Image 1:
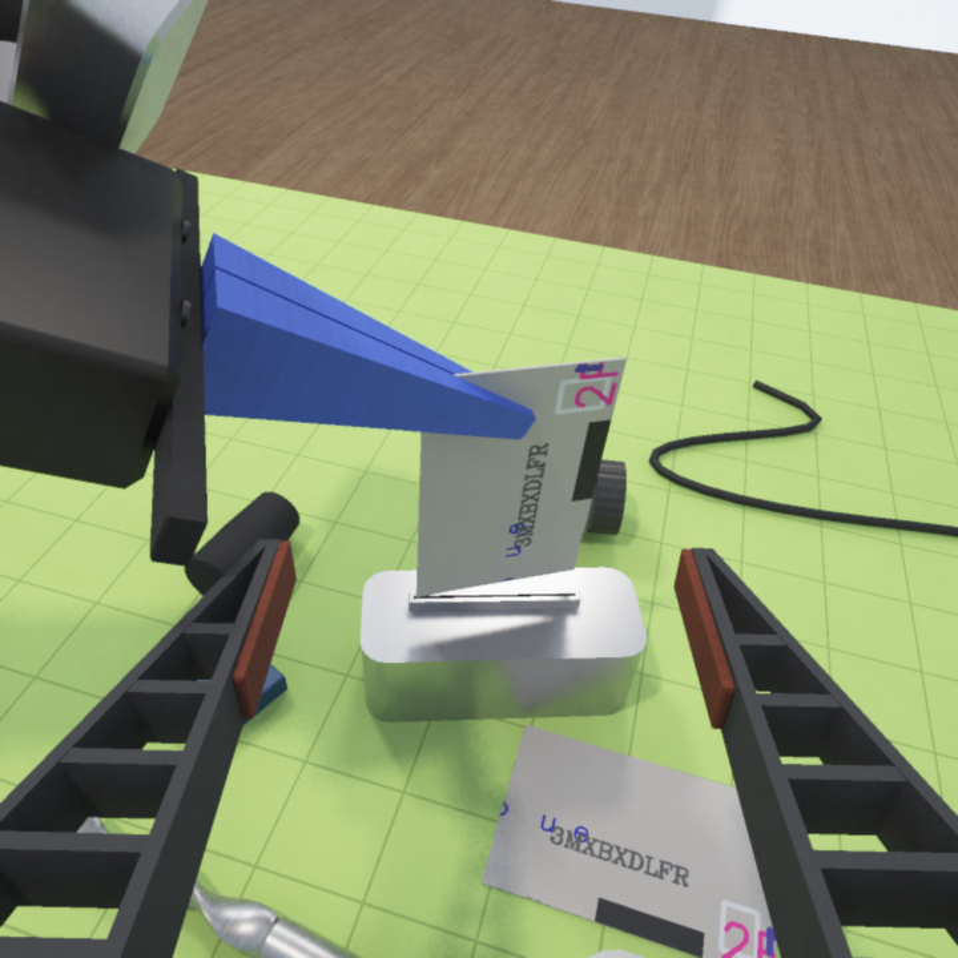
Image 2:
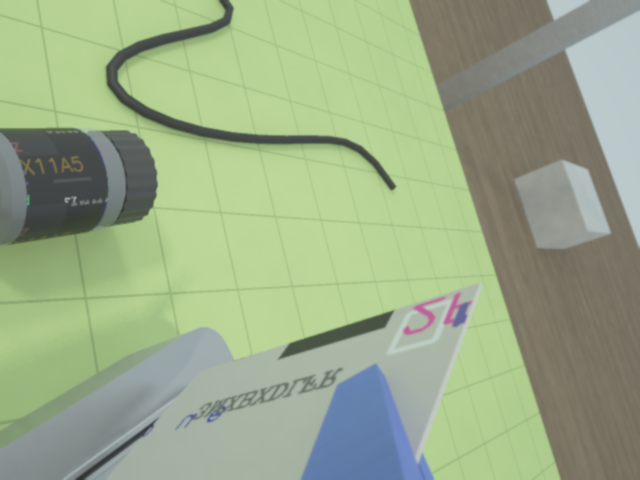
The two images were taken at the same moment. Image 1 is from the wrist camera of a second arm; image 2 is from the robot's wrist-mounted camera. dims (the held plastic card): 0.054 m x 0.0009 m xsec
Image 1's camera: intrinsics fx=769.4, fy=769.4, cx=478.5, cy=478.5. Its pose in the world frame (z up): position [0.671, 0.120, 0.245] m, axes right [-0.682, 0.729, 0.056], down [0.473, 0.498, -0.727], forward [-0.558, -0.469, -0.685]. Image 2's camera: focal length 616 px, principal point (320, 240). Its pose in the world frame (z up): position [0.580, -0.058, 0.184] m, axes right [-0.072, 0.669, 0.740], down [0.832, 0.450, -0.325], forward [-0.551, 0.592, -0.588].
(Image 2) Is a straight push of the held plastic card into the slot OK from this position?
Not yet. Twist the held plastic card 12° clockwise, as seen from its back end. Then guide it straight in.
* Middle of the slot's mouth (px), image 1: (495, 595)
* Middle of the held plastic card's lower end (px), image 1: (496, 582)
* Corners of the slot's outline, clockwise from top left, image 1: (416, 595), (573, 592), (573, 596), (416, 599)
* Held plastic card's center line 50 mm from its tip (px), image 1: (512, 471)
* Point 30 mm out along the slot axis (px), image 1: (502, 535)
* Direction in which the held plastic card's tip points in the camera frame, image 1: [-0.07, 0.72, 0.69]
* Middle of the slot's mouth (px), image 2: (122, 447)
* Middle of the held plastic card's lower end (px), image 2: (138, 444)
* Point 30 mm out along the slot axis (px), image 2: (197, 430)
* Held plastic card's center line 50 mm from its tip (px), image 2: (288, 409)
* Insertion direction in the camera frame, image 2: [-0.74, 0.33, 0.59]
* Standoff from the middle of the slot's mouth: 0.0069 m
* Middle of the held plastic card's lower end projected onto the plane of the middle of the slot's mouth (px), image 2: (122, 447)
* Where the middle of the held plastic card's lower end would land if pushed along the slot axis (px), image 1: (495, 595)
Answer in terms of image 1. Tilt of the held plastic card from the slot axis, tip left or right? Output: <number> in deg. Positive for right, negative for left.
-1
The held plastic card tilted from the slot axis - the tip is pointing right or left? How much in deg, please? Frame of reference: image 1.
Left, 1°
